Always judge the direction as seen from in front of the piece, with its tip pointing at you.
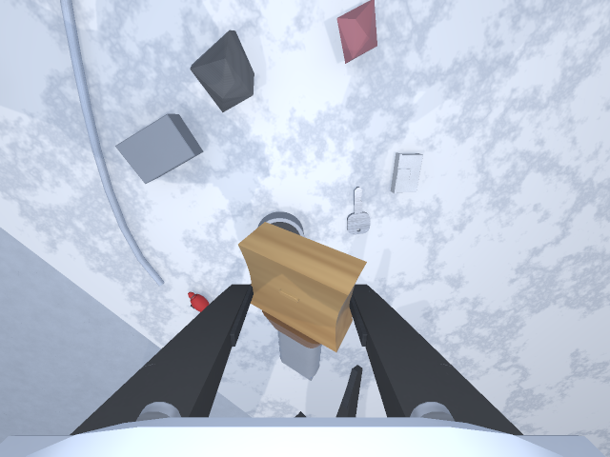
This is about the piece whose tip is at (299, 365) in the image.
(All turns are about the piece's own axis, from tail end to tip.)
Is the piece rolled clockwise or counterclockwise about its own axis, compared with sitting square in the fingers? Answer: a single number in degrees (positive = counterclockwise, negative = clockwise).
31
